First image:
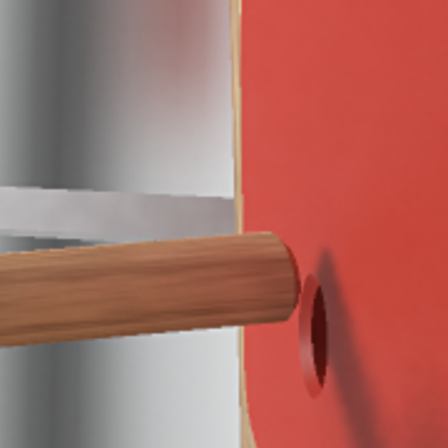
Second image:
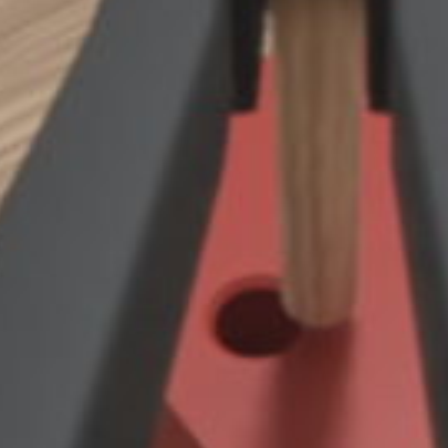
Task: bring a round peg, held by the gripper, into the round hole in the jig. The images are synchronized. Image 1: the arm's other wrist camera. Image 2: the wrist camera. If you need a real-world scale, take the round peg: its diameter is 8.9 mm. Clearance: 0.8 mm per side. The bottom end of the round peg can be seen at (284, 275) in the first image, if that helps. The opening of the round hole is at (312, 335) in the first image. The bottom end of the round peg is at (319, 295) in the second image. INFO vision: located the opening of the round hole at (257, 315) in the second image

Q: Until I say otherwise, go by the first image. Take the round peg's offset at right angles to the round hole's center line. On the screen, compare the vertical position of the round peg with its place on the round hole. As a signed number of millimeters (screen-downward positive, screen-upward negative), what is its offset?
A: -5.8 mm
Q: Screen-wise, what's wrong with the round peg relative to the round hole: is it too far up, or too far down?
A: It's too far up on the screen.
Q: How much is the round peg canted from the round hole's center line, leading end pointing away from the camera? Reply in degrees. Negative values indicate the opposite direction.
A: 12.8
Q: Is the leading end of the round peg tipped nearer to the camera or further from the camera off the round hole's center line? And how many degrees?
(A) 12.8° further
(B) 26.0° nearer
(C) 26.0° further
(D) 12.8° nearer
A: A
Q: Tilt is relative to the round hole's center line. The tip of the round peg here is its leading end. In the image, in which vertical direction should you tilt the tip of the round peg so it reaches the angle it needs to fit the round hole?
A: Down
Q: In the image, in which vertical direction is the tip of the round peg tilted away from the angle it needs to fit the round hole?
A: Up
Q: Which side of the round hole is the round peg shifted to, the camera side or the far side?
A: The camera side, 4.6 mm.
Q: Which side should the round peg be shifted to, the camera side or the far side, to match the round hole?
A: The far side, 4.6 mm.
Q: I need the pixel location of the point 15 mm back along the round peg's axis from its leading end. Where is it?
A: (140, 288)
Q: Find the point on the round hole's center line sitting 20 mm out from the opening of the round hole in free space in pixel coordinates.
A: (111, 323)
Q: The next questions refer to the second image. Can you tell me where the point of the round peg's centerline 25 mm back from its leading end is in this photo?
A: (318, 176)
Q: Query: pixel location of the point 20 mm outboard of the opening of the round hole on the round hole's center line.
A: (251, 186)
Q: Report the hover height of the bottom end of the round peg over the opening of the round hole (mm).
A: 3.6 mm
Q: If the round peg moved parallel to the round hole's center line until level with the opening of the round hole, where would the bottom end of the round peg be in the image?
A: (320, 317)
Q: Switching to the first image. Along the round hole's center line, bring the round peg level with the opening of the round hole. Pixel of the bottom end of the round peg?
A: (322, 277)
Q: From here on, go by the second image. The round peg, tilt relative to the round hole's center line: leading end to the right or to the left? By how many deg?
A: left, 0.1°
